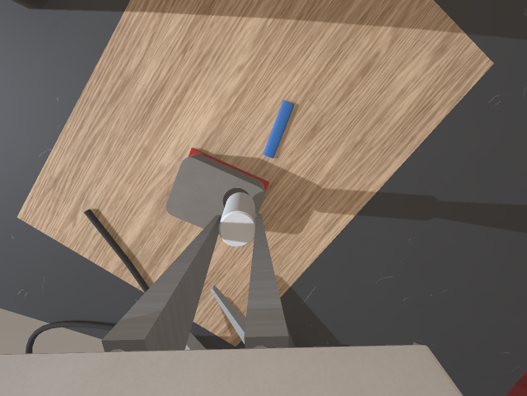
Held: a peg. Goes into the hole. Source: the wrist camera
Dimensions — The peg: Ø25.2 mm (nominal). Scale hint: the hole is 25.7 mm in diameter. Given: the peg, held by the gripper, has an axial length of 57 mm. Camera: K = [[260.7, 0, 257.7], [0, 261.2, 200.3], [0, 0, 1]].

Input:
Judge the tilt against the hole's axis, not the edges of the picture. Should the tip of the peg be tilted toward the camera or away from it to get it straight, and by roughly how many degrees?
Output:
Toward the camera, 3°
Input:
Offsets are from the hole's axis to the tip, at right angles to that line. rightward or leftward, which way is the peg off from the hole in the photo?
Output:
rightward
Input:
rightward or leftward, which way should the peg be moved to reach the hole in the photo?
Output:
leftward
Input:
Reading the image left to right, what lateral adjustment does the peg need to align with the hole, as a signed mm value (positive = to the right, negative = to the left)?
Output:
-4 mm
